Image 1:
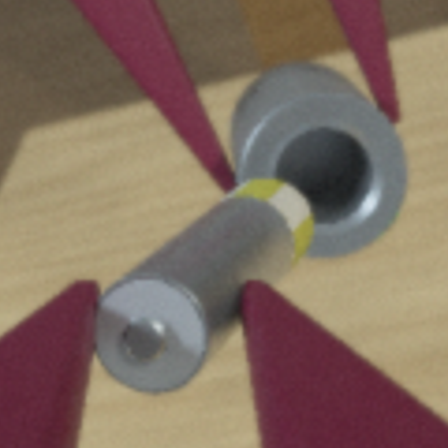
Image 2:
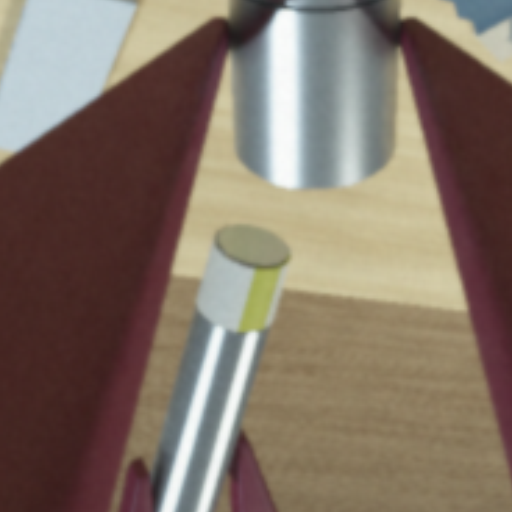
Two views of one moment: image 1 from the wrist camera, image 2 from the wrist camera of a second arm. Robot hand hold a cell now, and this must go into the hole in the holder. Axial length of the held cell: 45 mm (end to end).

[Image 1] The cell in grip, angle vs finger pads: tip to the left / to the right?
right
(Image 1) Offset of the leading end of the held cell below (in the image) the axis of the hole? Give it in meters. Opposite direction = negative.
0.002
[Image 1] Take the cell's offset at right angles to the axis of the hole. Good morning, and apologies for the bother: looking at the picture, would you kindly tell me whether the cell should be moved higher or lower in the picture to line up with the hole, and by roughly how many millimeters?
Higher, by 2 mm
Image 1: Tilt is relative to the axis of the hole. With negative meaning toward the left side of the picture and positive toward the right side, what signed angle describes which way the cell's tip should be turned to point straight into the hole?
-16°
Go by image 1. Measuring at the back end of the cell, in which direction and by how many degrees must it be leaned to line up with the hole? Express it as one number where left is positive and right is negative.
-16°
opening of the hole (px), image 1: (324, 178)
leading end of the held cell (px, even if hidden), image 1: (267, 224)
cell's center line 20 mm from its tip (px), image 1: (221, 267)
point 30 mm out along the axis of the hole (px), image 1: (353, 233)
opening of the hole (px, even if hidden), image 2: (314, 144)
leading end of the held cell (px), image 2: (253, 244)
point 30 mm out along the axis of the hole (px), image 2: (314, 328)
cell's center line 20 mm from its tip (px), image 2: (218, 367)
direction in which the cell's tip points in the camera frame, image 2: [0.26, -0.91, -0.33]
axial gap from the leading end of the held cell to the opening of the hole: 0.015 m
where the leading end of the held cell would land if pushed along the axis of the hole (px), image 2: (250, 149)
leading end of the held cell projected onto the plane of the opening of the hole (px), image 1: (259, 198)
